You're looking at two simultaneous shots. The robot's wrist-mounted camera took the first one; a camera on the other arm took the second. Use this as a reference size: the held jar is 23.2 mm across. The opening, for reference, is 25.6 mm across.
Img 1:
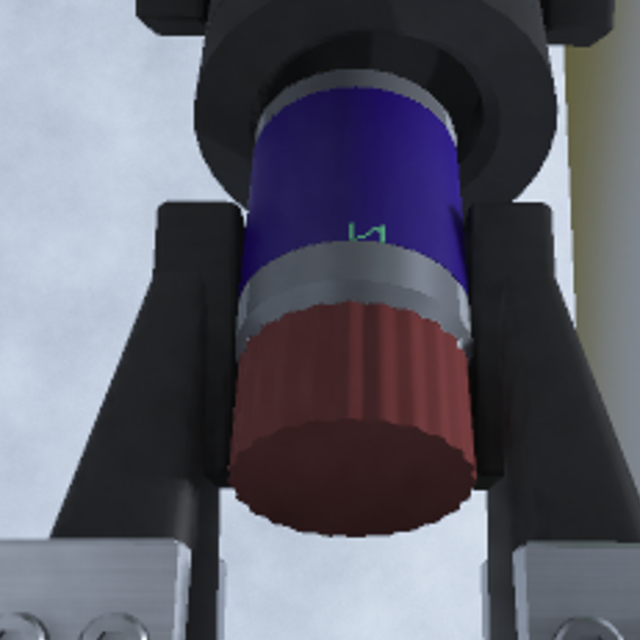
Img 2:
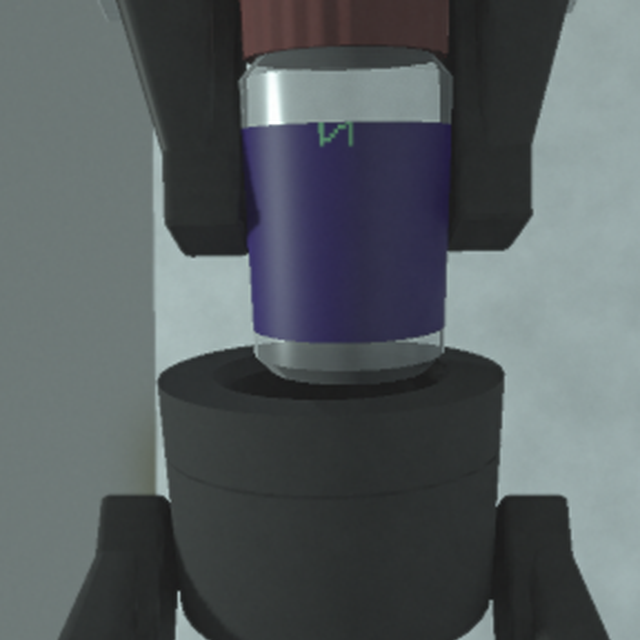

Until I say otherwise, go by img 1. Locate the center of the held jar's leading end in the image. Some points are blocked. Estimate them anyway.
(355, 135)

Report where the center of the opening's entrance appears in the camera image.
(375, 131)

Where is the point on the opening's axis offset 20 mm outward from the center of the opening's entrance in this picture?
(376, 261)

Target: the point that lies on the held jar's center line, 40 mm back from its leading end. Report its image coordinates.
(352, 431)

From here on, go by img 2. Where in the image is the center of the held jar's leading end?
(349, 366)

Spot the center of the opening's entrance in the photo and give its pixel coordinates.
(331, 370)

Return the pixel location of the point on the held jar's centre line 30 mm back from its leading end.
(345, 93)

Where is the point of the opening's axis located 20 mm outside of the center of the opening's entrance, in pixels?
(327, 196)

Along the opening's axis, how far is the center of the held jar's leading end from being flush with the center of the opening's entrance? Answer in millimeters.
0.3 mm

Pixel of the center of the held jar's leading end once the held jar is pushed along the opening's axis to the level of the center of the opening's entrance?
(349, 369)

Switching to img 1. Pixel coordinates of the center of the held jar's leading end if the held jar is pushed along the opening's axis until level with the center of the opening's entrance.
(355, 134)

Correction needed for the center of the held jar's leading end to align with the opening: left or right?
right

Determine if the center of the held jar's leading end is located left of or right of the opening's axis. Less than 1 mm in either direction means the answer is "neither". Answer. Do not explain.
left

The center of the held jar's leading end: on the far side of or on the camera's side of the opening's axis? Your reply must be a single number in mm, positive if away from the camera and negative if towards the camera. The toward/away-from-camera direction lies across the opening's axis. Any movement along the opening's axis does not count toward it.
0.4

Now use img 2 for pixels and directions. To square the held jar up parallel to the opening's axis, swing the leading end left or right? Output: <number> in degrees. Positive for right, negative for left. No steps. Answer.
0

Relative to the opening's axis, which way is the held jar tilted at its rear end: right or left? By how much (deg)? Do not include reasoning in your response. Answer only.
0°

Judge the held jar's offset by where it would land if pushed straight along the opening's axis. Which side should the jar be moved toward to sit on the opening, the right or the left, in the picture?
left

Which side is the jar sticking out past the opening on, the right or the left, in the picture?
right
